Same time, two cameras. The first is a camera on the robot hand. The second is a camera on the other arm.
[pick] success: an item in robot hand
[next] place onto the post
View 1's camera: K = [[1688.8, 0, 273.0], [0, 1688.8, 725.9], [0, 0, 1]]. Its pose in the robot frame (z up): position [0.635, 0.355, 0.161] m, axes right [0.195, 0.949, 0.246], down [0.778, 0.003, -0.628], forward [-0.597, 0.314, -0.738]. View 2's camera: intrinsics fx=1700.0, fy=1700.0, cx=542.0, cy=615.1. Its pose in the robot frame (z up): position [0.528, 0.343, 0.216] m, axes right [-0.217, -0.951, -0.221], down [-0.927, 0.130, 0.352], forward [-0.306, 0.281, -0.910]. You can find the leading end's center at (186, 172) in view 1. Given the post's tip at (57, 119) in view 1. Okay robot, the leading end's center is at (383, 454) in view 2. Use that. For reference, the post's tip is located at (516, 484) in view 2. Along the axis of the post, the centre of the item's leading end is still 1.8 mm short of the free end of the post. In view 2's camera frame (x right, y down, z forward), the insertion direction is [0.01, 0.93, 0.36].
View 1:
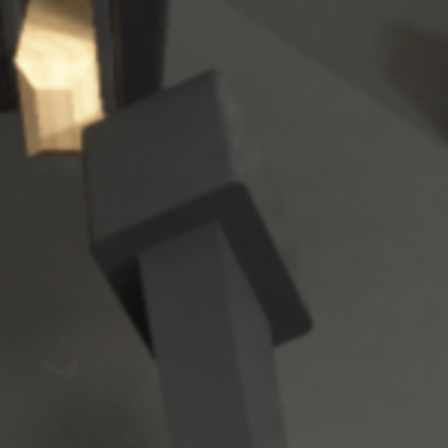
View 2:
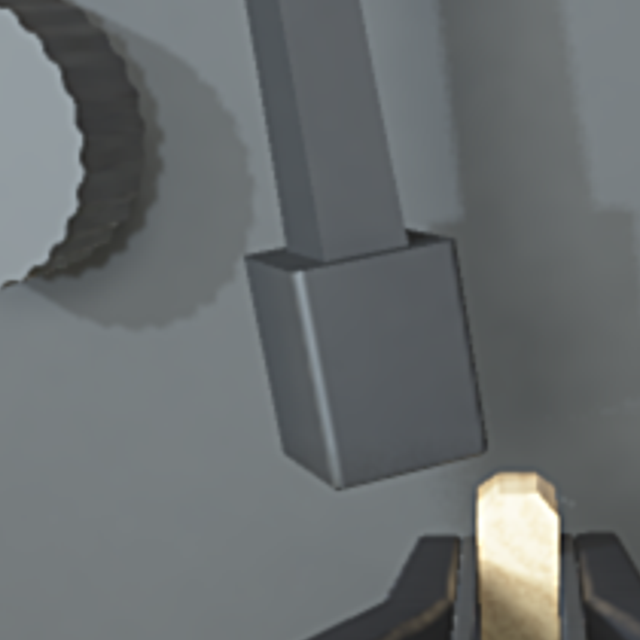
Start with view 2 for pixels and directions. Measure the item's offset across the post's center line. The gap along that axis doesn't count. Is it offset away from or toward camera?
Away

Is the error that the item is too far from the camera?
Yes
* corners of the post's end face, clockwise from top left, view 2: (497, 474), (535, 473), (537, 494), (497, 495)
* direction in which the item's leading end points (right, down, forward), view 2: [0.14, 0.93, 0.35]

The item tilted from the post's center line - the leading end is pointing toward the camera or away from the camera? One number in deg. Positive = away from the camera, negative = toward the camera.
-1

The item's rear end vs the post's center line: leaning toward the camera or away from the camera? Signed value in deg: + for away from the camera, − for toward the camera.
1
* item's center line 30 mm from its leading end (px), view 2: (321, 112)
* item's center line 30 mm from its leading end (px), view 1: (218, 370)

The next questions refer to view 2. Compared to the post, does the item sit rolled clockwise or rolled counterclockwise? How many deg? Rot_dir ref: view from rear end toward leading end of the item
counterclockwise, 22 degrees

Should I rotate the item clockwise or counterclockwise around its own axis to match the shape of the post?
clockwise
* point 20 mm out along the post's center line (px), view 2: (513, 256)

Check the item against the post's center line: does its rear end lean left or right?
left

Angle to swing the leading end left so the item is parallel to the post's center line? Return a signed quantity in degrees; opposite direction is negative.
7
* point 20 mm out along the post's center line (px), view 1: (35, 241)
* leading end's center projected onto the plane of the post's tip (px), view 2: (384, 473)
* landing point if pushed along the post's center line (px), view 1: (187, 161)
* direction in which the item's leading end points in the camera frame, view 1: [-0.12, -0.76, 0.64]
